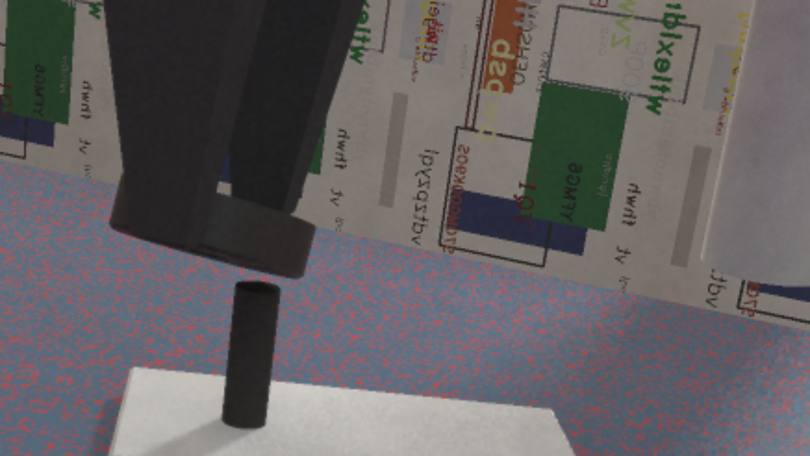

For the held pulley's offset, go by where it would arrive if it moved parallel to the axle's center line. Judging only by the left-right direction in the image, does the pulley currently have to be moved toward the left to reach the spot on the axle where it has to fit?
No

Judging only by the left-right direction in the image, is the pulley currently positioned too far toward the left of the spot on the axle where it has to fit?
Yes

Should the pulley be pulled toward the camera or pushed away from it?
pushed

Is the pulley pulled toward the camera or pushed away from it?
pulled

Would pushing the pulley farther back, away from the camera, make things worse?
No

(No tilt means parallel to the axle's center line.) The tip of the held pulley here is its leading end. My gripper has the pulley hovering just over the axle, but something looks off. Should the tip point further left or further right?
Further right.

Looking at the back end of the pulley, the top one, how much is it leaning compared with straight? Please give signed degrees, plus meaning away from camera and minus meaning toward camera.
+17°

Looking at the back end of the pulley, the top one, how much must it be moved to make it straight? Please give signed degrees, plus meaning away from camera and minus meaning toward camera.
-17°

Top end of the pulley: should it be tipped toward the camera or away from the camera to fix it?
toward
